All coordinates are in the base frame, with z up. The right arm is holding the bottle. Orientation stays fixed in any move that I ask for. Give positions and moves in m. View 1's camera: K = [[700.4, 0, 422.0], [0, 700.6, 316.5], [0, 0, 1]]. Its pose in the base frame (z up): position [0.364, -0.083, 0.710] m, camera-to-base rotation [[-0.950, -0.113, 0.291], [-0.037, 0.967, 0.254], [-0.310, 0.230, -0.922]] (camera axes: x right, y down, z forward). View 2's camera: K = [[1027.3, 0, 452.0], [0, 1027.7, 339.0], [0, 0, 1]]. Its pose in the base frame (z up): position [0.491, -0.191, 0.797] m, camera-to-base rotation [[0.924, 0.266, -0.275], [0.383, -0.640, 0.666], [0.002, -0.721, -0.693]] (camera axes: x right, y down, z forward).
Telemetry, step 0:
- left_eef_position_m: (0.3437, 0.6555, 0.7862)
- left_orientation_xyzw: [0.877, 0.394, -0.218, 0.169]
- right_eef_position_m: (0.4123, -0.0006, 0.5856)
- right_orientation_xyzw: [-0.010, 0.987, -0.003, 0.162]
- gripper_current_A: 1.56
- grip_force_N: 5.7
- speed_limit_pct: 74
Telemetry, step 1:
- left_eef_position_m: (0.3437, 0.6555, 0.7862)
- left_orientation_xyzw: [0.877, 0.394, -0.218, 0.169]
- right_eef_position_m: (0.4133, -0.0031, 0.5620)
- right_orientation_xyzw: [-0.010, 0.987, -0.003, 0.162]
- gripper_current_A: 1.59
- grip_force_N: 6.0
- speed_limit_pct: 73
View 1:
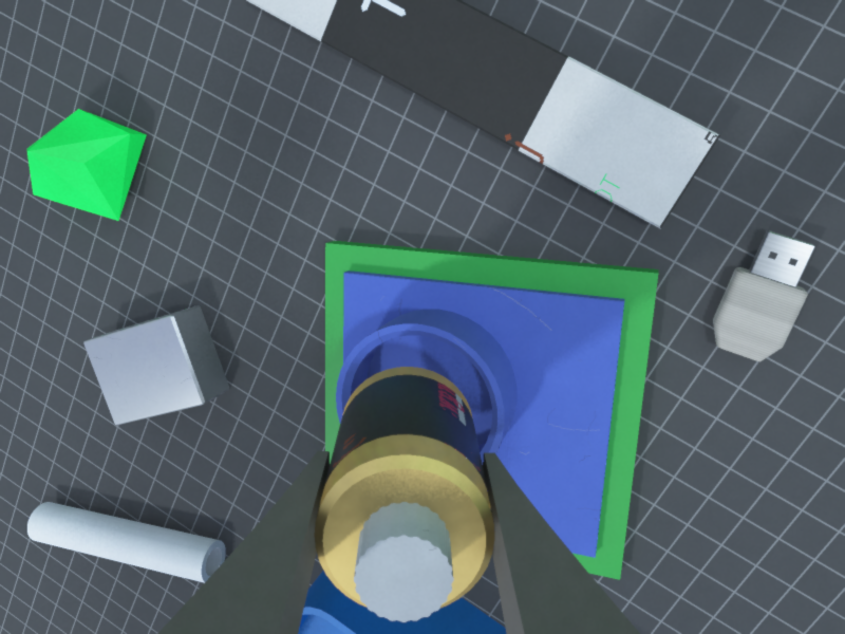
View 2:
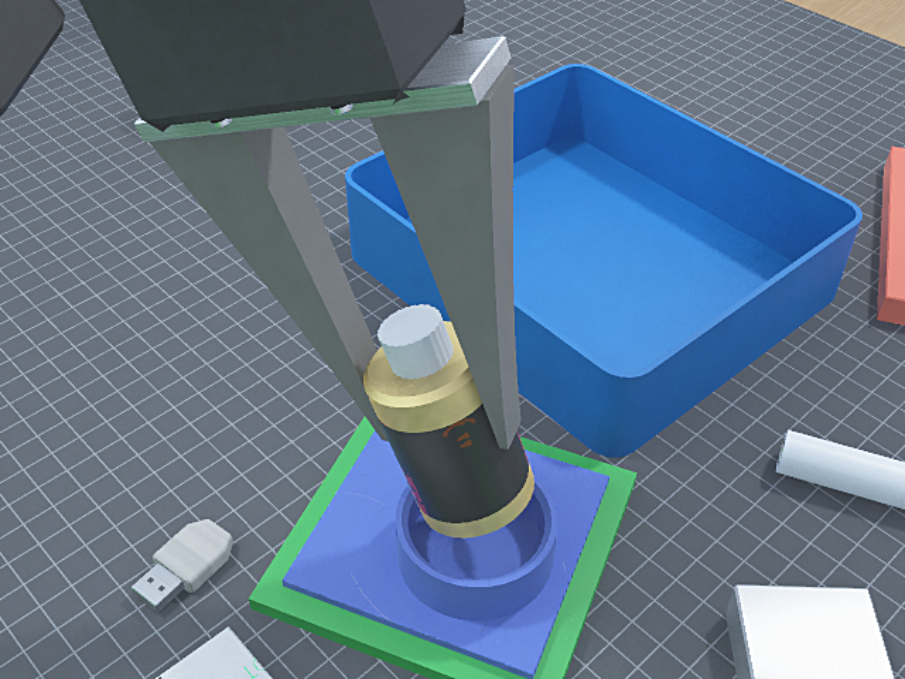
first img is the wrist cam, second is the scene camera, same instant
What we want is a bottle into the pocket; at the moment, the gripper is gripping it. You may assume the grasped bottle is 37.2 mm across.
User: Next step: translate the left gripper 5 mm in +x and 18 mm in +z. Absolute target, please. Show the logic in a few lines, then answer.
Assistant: Now at (0.3437, 0.6555, 0.7862)
Move by (0.0050, 0.0000, 0.0180)
x: 0.3437 + 0.0050 = 0.3487
y: 0.6555 + 0.0000 = 0.6555
z: 0.7862 + 0.0180 = 0.8042
So: (0.3487, 0.6555, 0.8042)
